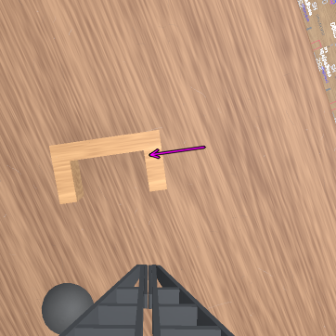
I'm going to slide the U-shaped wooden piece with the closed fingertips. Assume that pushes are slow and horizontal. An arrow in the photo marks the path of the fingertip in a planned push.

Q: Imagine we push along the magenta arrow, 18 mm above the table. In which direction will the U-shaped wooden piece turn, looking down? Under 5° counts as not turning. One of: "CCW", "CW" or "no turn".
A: no turn
